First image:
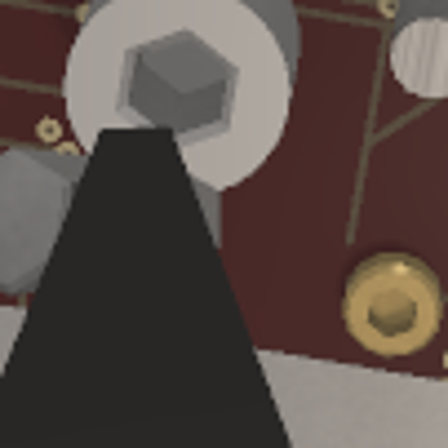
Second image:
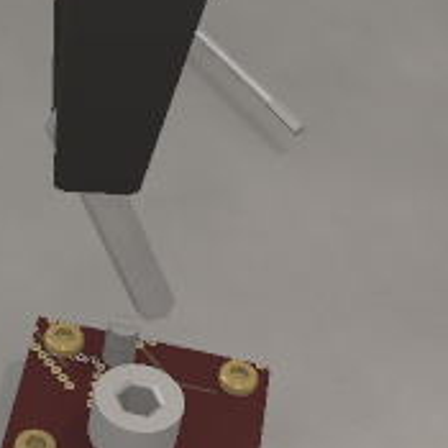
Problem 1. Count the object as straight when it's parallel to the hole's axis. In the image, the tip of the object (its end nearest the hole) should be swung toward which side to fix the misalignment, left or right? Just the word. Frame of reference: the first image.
left
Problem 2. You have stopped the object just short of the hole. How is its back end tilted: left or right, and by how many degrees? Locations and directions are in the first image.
Left, 10°
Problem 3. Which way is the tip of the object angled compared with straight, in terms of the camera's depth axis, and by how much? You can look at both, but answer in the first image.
Away from the camera, 24°
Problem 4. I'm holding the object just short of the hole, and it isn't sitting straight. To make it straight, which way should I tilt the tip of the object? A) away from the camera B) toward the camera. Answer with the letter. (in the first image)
B
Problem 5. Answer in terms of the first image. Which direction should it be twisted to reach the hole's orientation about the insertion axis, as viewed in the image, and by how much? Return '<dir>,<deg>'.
clockwise,13
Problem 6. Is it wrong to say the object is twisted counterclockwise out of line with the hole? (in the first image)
No
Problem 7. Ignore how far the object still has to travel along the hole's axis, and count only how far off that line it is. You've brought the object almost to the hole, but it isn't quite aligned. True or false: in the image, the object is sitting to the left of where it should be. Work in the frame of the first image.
False
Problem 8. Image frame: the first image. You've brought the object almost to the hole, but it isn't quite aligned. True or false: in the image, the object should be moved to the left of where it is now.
True
